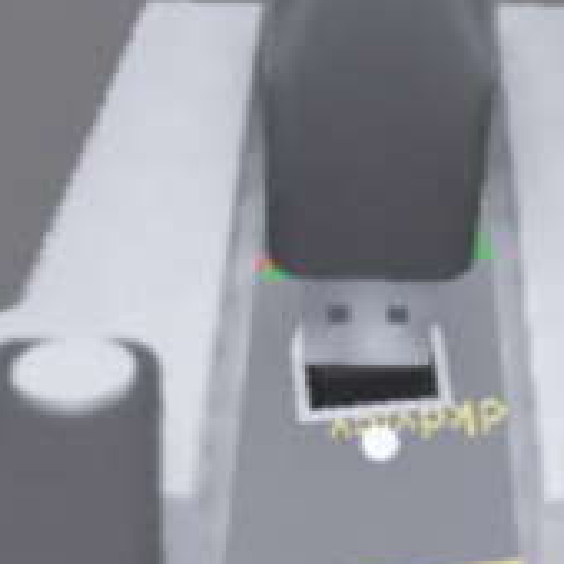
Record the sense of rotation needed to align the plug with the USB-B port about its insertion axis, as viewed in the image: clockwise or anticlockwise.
anticlockwise
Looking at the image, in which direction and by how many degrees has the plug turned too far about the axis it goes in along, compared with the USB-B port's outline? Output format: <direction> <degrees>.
clockwise 7.0
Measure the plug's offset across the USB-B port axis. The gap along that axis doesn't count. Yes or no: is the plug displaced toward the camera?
No
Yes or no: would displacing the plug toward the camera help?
Yes
